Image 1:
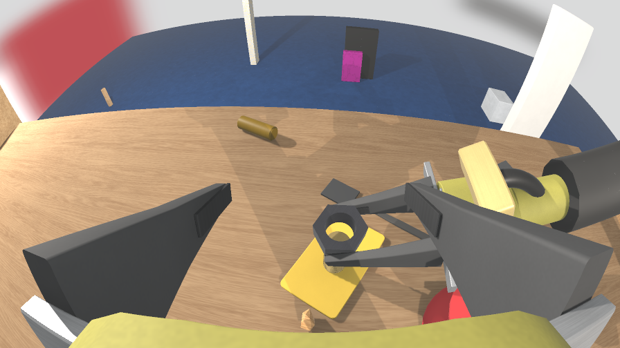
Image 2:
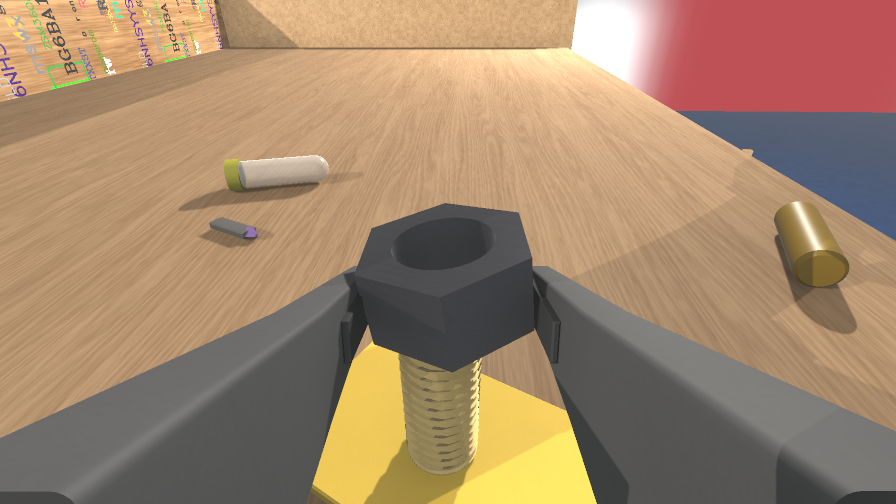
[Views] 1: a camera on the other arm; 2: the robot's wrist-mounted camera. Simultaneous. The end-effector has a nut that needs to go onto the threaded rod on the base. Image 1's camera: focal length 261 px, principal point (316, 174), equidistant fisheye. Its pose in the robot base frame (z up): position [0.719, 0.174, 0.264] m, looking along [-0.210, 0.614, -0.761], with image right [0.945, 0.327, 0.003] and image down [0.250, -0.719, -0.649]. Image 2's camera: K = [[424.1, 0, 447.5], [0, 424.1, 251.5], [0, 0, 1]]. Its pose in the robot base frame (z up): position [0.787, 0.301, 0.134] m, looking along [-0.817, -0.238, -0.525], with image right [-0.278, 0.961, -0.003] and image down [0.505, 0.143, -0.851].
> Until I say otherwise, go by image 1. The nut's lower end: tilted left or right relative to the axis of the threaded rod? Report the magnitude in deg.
0°
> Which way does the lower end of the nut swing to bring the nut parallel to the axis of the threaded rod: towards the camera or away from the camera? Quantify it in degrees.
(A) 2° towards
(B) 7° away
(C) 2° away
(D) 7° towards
D
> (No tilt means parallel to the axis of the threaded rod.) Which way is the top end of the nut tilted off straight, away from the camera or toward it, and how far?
Toward the camera, 7 degrees
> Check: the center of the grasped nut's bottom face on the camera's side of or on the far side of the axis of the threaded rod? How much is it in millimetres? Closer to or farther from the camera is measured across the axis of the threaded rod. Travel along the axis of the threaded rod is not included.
4 mm to the far side
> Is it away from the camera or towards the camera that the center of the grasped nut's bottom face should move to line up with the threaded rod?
towards
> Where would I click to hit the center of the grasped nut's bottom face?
(339, 235)
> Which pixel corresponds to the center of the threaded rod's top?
(337, 242)
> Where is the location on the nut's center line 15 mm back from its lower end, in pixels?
(340, 229)
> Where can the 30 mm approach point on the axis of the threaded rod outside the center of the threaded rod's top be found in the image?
(340, 225)
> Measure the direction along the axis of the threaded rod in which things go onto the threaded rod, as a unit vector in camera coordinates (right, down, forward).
[0.00, 0.65, 0.76]
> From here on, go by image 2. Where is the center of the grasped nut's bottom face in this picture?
(453, 309)
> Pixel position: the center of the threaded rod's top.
(440, 326)
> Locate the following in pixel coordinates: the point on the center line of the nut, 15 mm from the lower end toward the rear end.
(445, 260)
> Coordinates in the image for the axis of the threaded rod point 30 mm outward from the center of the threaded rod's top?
(438, 228)
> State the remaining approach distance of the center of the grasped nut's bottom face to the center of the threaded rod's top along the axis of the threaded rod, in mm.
7 mm
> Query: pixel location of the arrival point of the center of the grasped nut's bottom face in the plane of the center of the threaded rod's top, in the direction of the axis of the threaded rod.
(453, 328)
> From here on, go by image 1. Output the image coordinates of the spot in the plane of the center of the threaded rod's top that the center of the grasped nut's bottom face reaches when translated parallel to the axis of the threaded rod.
(338, 238)
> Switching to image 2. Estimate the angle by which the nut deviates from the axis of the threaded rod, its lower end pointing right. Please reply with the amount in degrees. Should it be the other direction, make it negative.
7
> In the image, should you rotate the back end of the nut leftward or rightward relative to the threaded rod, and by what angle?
Rightward, 7°
